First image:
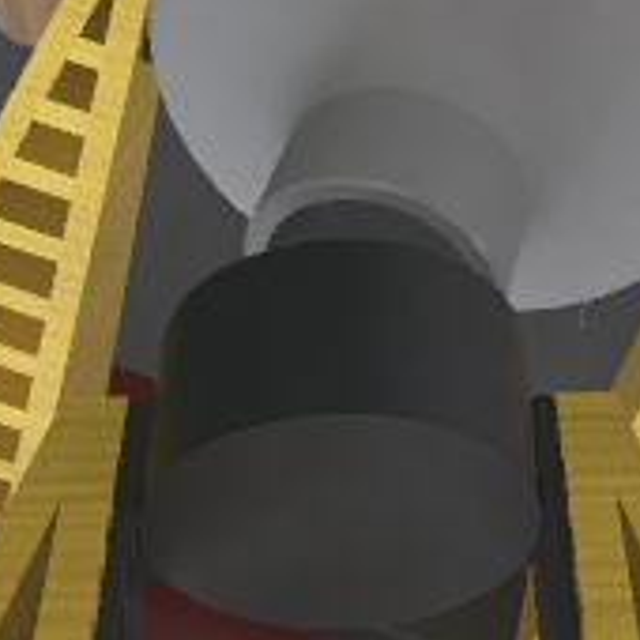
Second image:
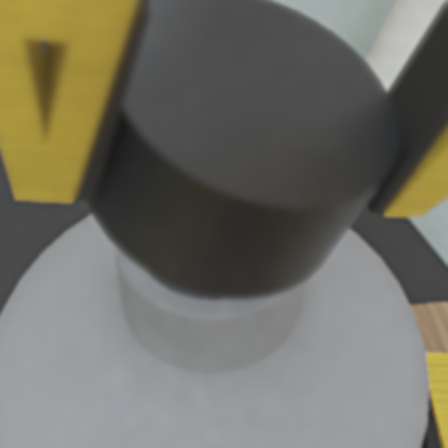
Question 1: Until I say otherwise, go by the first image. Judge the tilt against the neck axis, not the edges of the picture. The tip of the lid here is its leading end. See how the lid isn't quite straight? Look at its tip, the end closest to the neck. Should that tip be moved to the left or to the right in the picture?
Right
